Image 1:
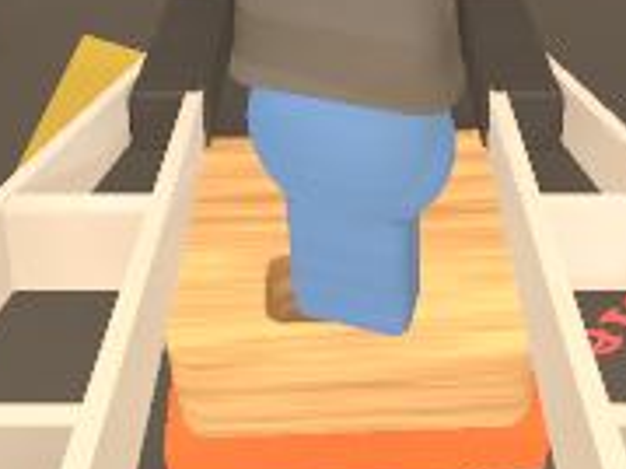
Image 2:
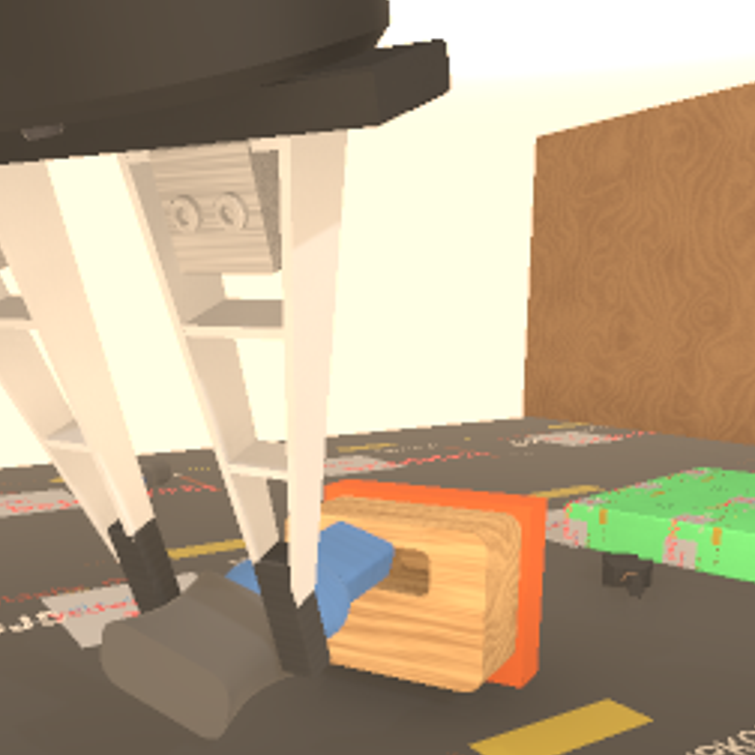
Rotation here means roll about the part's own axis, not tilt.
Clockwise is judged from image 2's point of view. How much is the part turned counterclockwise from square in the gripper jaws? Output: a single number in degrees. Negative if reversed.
-16
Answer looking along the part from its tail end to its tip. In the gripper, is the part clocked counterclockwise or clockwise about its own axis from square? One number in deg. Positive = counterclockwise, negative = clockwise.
-16
